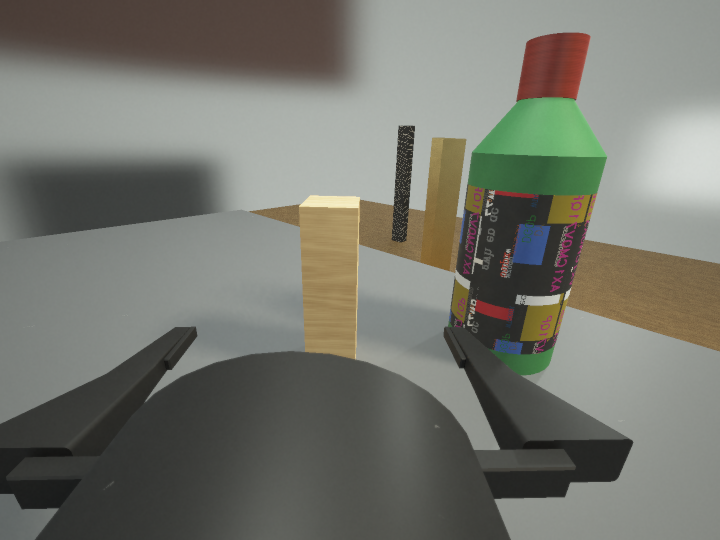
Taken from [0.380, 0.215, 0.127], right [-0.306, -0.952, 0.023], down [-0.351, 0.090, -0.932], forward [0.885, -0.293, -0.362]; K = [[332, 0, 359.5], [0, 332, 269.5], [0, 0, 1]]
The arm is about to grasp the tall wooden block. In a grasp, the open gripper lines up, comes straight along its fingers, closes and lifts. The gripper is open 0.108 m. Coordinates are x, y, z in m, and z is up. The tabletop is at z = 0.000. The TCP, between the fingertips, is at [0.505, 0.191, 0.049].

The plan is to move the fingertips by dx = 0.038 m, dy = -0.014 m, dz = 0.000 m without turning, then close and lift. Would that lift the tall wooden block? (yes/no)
yes
